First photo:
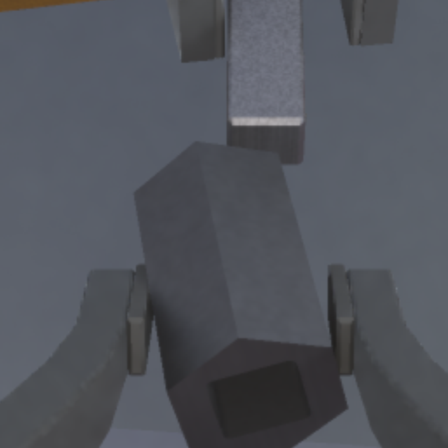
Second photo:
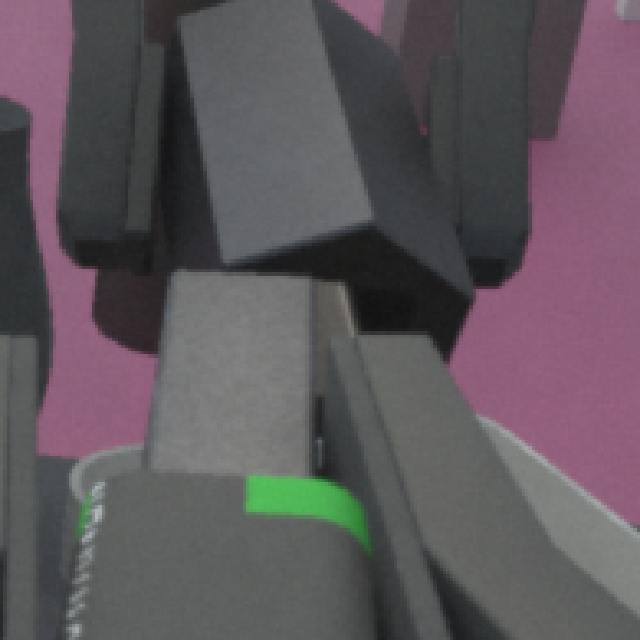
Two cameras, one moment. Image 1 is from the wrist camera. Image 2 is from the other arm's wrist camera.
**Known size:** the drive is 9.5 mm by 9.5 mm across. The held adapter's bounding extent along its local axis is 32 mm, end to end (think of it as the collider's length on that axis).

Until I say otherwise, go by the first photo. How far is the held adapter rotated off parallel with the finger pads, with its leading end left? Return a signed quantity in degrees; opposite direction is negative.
9
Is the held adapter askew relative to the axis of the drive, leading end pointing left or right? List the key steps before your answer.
Leading end at (215, 201)
30 mm back along its center line: (255, 385)
If it were straight, that would be at (212, 425)
The difference has a component of 43.4 px right
At about 9.15 px/mm, that's 43.4 / 9.15 = 4.7 mm
Its rear end leans asin(4.7 / 30) = 9° that way, so its leading end points left
Answer: left
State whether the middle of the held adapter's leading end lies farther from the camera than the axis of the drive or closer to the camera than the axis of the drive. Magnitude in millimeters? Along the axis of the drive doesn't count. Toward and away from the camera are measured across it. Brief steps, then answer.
The first photo: leading end at (215, 201), drive at (265, 145)
The second photo: leading end at (330, 340), drive at (240, 336)
Let g be the gap along the axis, d the offset away from the first photo's camera, and s the offset to the right in the first photo
s ≈ -6.2 mm
In the first photo it looks 6.8 mm out along the axis: 0.81 g + 0.59 d + 0.01 s = 6.8
In the second photo it looks 0.1 mm out along the axis: 0.43 g - 0.9 d - 0.02 s = 0.1
Solving: g = 6.3 mm, d = 3.0 mm
Answer: 3.0 mm farther
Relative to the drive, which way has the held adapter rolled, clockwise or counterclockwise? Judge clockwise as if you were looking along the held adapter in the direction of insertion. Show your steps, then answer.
Across its leading end, its midline runs from (144, 221) to (286, 182)
Matched to the drive, that would run from (141, 210) to (287, 193)
So it's rolled about 11° counterclockwise
Answer: counterclockwise
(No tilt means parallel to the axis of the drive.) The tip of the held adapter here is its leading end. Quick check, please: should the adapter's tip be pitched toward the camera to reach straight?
Yes
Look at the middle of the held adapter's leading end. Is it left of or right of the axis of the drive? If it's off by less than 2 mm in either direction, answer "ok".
left
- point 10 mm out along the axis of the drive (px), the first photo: (266, 213)
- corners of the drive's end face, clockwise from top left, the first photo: (232, 125), (300, 125), (298, 164), (232, 164)
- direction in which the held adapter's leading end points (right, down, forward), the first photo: [-0.16, -0.67, 0.72]
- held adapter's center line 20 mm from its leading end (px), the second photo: (290, 174)
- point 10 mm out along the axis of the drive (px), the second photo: (244, 275)
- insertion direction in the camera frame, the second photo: [-0.12, 0.43, -0.89]
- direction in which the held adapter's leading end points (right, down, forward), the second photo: [0.04, 0.64, -0.77]
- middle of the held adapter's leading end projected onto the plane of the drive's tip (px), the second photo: (331, 381)
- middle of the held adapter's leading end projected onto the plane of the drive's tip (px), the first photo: (215, 159)
